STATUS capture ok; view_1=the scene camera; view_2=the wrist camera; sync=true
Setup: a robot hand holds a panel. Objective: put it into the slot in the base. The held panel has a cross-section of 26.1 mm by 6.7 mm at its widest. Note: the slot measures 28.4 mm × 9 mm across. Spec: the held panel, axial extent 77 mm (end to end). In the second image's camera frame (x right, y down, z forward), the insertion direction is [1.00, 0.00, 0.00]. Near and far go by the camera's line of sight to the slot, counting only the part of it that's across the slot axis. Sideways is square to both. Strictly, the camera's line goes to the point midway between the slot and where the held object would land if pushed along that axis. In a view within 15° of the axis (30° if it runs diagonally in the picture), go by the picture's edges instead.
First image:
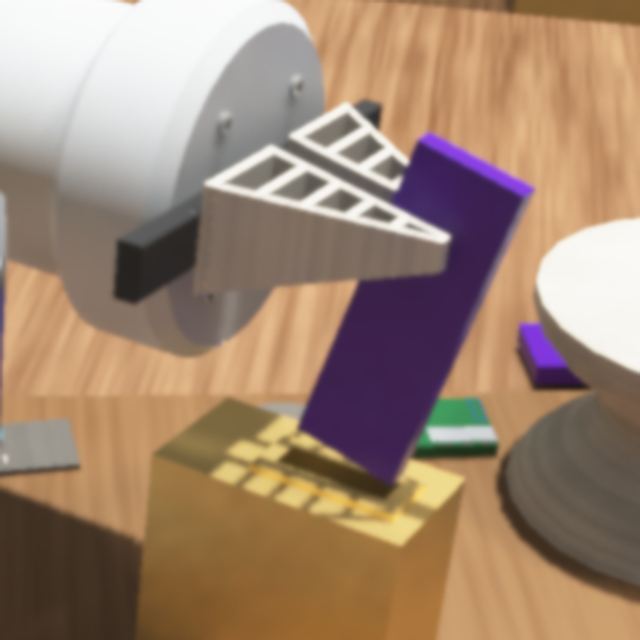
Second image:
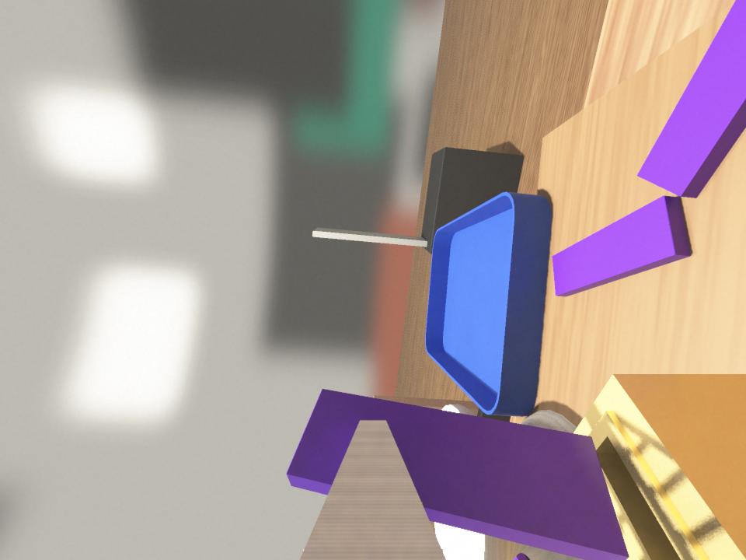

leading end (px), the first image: [349, 452]
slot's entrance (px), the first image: [337, 472]
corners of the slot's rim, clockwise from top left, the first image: [275, 460], [292, 445], [400, 484], [384, 500]
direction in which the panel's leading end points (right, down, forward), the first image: [-0.32, 0.81, 0.50]
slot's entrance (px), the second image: [634, 504]
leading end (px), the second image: [603, 495]
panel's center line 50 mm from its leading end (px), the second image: [398, 452]
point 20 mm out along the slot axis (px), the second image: [549, 504]
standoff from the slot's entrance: 6.0 mm
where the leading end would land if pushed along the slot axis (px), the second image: [628, 495]
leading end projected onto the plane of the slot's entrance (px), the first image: [345, 474]
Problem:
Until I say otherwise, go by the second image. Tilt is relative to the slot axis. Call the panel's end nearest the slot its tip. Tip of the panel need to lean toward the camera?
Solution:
No
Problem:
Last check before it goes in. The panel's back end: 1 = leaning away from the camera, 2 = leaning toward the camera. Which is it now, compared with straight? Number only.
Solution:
1
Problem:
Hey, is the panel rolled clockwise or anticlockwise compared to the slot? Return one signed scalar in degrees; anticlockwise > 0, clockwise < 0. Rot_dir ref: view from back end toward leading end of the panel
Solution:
0.7
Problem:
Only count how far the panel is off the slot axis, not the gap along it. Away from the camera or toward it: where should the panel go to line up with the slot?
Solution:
Toward it
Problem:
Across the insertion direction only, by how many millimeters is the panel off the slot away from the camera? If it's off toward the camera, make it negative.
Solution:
+0.9 mm
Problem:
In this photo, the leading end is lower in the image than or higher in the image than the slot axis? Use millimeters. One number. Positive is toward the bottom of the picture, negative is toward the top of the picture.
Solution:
-1.9
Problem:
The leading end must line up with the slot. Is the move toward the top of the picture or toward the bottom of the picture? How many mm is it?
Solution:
down, 1.9 mm
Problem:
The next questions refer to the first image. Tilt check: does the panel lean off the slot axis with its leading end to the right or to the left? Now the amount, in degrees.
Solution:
left, 13.4°
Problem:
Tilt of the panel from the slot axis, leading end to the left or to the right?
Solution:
left
